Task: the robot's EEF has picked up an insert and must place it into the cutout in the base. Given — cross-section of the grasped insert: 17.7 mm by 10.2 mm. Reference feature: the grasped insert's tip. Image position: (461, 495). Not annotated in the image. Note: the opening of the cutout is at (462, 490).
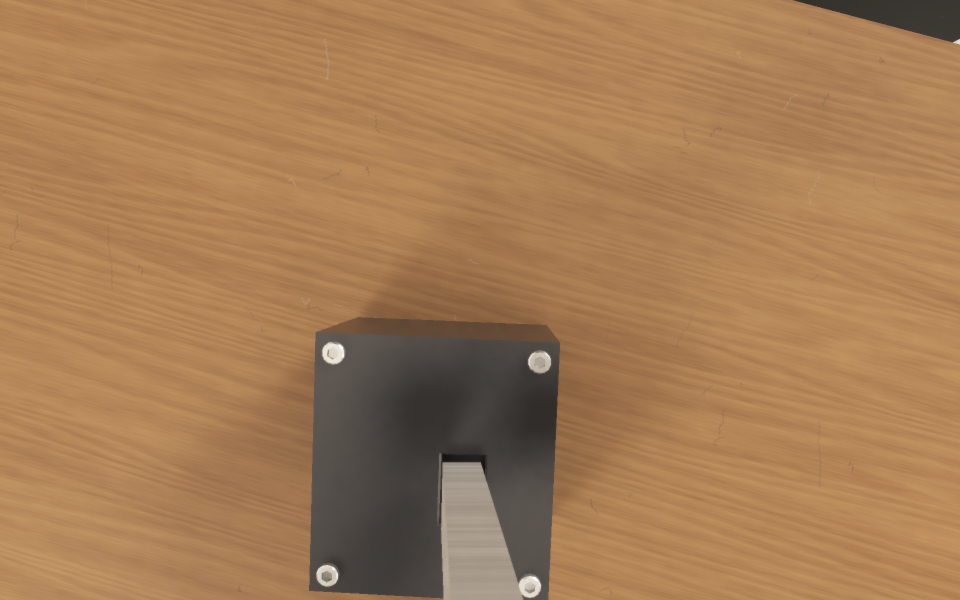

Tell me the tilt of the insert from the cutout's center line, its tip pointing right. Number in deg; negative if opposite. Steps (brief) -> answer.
Tip at (461, 495)
50 mm back along its center line: (472, 573)
If it were straight, that would be at (443, 592)
The difference has a component of 25.1 px right
At about 5.32 px/mm, that's 25.1 / 5.32 = 4.7 mm
Its tail end leans asin(4.7 / 50) = 5° that way, so its tip points left
=> -5
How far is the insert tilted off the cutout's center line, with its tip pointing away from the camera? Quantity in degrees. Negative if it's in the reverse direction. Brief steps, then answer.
Tip at (461, 495)
50 mm back along its center line: (472, 573)
If it were straight, that would be at (443, 592)
The difference has a component of 22.3 px closer to the camera
At about 5.17 px/mm, that's 22.3 / 5.17 = 4.3 mm
Its tail end leans asin(4.3 / 50) = 5° that way, so its tip points farther from the camera
=> 5
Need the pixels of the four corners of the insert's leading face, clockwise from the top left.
(442, 462), (480, 462), (479, 528), (441, 529)
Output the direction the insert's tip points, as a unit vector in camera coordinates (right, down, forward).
[-0.07, 0.02, 1.00]
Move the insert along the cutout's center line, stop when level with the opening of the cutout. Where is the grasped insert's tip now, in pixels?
(463, 484)
